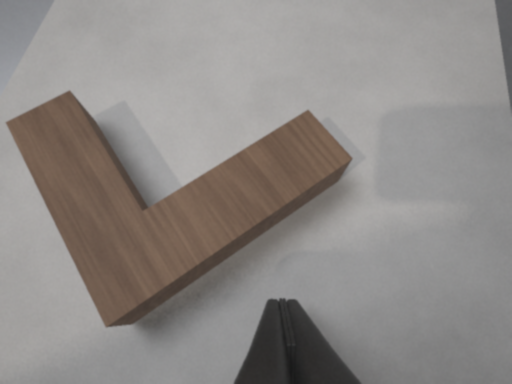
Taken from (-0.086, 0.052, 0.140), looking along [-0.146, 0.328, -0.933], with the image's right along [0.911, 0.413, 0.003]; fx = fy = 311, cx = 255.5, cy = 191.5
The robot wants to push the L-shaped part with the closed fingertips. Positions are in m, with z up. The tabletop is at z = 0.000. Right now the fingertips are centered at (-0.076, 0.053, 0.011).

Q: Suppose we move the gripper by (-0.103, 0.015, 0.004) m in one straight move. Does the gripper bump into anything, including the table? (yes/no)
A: yes

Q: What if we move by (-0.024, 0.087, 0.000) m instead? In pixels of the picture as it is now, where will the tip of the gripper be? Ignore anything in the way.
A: (305, 123)
